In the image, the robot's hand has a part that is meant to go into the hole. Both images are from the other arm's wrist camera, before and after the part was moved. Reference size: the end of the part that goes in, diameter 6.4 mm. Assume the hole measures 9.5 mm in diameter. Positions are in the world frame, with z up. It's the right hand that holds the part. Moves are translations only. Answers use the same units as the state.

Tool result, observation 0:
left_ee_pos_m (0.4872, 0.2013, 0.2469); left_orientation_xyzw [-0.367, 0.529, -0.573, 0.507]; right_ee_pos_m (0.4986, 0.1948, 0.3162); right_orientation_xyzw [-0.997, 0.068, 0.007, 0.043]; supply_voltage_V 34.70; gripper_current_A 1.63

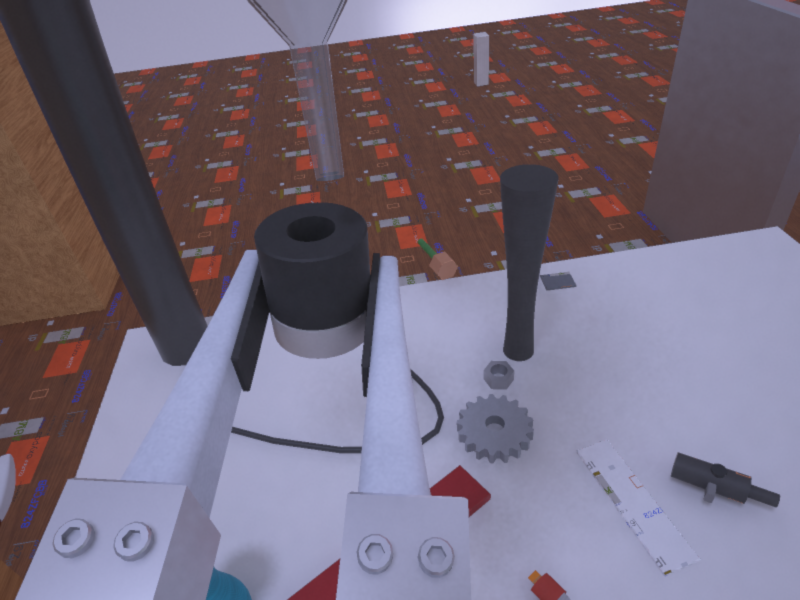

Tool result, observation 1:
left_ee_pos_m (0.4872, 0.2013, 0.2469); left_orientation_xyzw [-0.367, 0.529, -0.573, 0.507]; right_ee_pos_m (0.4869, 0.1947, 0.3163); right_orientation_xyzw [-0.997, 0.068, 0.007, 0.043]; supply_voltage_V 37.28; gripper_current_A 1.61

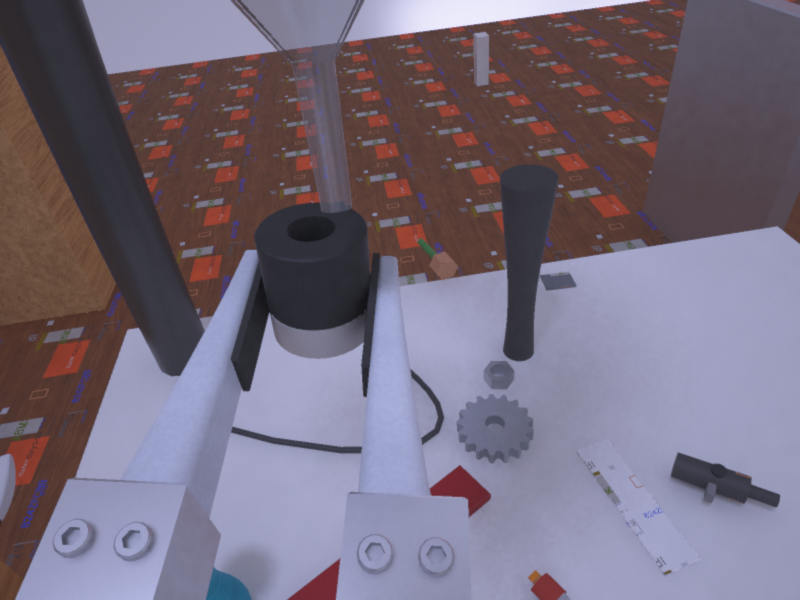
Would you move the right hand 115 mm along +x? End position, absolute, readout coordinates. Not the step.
(0.6019, 0.1947, 0.3163)
